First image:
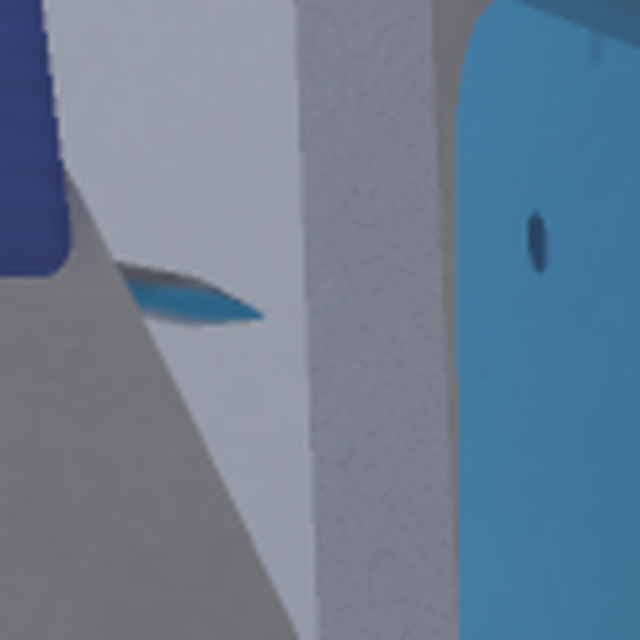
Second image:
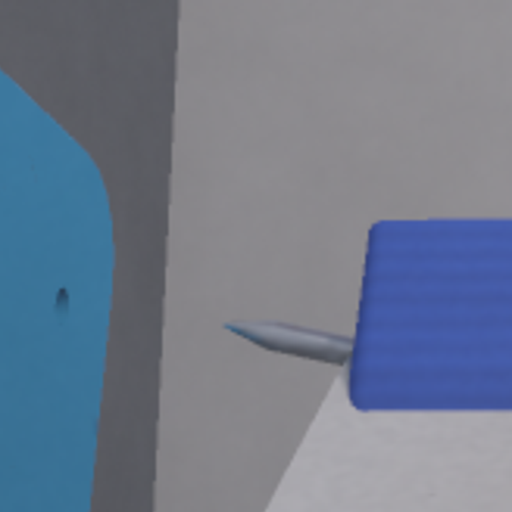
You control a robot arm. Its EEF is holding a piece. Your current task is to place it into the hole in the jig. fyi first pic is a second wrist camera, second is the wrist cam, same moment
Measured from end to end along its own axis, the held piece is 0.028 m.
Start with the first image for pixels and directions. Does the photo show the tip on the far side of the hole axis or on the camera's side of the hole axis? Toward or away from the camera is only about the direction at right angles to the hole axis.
Camera's side
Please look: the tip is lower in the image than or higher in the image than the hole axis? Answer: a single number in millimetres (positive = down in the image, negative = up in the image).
+3
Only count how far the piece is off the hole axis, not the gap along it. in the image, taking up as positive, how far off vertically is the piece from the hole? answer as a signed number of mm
-3 mm
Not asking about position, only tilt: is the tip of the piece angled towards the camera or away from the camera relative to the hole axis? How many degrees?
14 deg away
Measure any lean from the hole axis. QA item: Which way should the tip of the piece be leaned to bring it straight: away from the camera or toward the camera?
The tip should be leaned 14° toward the camera.
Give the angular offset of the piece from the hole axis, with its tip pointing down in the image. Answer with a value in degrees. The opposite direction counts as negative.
+11
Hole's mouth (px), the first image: (537, 242)
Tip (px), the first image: (262, 316)
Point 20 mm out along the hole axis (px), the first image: (43, 246)
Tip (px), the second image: (224, 324)
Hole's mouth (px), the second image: (62, 306)
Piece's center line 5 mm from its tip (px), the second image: (301, 341)
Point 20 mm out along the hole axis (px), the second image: (362, 303)
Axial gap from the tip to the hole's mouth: 11 mm
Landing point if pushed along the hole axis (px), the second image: (45, 326)
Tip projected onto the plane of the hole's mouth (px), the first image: (552, 314)
